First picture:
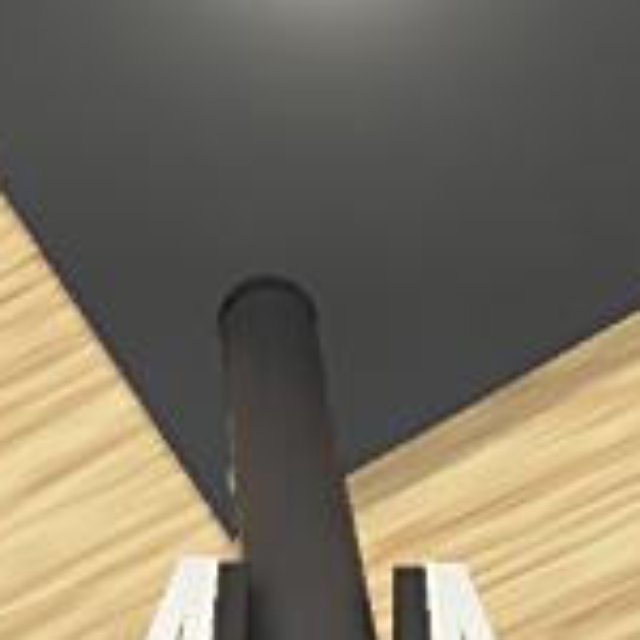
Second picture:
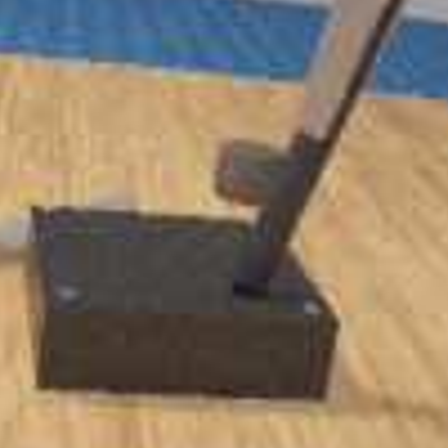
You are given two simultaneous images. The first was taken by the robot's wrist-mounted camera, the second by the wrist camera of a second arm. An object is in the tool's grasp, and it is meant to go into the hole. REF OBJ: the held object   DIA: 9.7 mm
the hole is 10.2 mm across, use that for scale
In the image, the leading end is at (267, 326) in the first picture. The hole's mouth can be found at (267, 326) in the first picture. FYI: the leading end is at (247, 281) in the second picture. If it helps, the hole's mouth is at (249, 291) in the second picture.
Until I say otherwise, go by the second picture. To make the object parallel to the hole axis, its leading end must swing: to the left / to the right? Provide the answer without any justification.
Right
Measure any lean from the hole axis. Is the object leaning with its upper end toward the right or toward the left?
Its upper end is leaning toward the right.
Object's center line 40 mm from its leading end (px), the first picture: (306, 594)
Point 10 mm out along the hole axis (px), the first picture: (263, 356)
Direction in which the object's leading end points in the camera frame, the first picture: [-0.05, -0.42, 0.91]
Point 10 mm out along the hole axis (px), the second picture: (255, 251)
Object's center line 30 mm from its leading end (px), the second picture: (301, 169)
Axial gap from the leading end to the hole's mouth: 2.3 mm
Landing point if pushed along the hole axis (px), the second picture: (246, 290)
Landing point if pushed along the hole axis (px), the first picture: (267, 320)
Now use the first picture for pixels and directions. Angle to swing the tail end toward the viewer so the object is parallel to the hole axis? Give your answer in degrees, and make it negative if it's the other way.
+14
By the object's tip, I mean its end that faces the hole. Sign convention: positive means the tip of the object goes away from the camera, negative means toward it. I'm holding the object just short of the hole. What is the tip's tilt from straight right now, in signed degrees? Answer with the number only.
-14
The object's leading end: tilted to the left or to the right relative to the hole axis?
Left
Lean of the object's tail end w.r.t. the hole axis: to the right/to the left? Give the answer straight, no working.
Right
